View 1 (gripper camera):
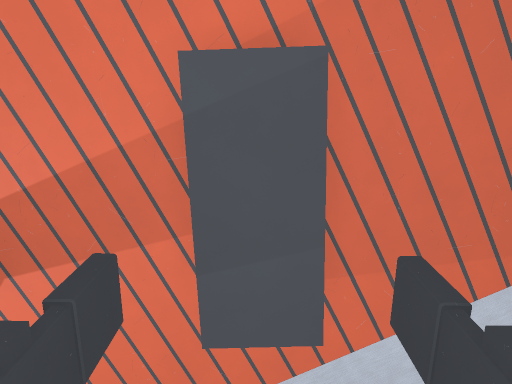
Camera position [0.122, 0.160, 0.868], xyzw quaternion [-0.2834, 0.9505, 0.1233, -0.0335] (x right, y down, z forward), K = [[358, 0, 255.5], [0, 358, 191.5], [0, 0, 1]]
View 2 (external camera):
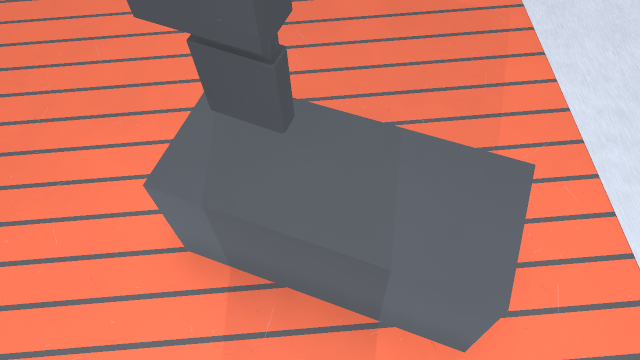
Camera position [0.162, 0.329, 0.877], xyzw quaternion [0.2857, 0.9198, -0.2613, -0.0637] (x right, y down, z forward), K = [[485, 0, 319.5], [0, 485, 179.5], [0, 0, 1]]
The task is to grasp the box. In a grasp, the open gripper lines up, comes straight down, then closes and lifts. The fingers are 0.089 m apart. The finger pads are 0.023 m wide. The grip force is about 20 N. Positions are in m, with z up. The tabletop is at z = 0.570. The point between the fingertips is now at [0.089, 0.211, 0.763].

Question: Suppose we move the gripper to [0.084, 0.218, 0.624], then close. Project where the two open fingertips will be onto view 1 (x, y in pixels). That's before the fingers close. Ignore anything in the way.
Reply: [195, 197] and [321, 198]

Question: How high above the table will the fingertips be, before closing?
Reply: 0.054 m

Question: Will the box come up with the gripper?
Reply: Yes.

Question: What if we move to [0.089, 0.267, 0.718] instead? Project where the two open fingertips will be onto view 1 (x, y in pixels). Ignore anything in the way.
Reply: [101, 328] and [286, 330]

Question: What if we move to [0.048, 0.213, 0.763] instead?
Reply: [222, 351] and [482, 353]

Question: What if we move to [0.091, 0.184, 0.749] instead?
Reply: [168, 205] and [425, 208]

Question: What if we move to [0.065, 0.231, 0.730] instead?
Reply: [176, 311] and [381, 313]
